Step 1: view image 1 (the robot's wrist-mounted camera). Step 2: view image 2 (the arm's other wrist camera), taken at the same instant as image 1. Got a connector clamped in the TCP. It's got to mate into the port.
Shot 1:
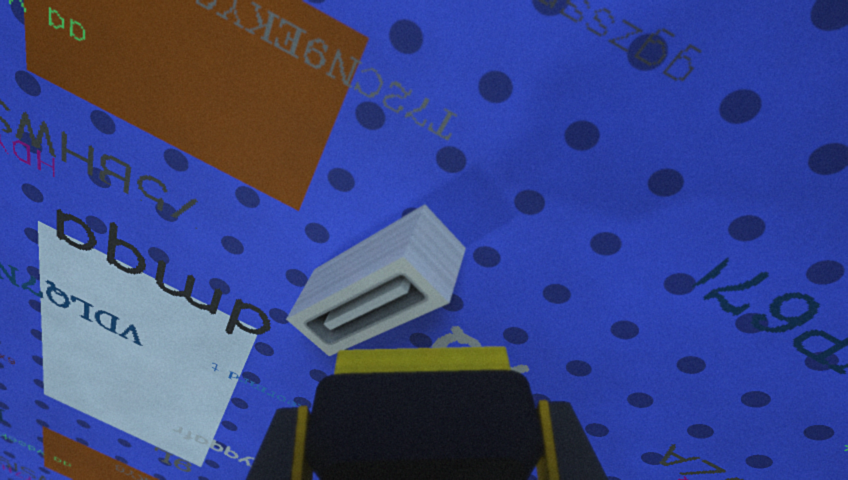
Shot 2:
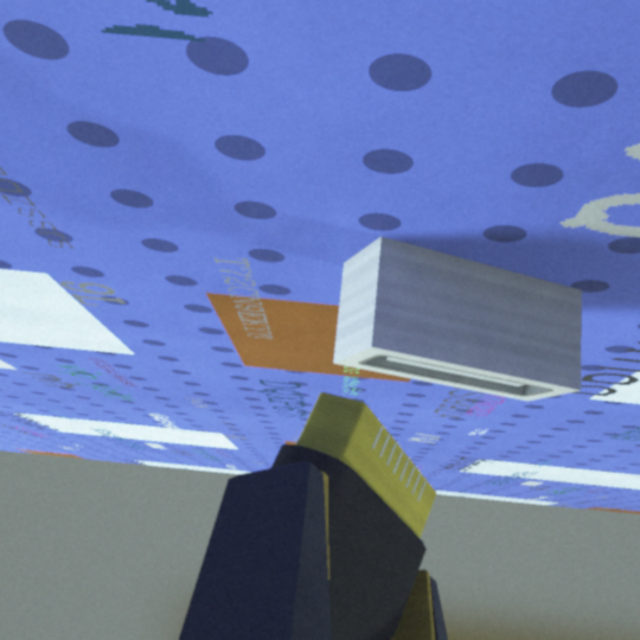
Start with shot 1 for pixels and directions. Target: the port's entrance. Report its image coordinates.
(362, 311)

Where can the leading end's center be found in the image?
(422, 362)

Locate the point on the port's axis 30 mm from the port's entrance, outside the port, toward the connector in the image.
(315, 417)

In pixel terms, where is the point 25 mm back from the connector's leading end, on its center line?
(424, 456)

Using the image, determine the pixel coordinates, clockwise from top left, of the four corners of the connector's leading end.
(337, 349), (506, 345), (504, 375), (340, 379)

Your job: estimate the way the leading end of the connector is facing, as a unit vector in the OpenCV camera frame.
[-0.01, -0.47, 0.89]

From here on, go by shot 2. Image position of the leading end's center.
(384, 446)

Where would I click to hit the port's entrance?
(458, 376)

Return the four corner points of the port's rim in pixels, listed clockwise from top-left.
(359, 363), (381, 355), (552, 389), (524, 395)

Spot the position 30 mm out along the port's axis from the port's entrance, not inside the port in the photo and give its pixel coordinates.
(448, 549)

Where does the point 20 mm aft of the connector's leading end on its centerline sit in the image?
(333, 569)

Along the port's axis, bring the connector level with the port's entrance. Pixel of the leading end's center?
(392, 350)

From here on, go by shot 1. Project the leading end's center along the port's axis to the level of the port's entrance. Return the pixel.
(438, 309)

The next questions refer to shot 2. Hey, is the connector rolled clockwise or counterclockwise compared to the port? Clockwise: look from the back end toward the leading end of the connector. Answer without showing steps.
Clockwise

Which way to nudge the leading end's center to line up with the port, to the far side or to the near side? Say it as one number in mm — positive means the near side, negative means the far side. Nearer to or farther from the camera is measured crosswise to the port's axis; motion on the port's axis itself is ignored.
-15.8

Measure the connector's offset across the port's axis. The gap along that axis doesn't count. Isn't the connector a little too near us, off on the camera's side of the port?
Yes

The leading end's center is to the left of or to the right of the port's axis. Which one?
Left

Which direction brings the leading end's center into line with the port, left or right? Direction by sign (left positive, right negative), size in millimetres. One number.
-11.5

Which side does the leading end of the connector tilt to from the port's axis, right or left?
Right

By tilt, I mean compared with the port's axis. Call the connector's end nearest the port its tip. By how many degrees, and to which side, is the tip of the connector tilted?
17° to the right

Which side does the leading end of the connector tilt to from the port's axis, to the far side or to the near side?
Far side

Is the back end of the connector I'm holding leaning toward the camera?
Yes.

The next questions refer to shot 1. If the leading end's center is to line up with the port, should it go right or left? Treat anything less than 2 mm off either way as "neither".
Left
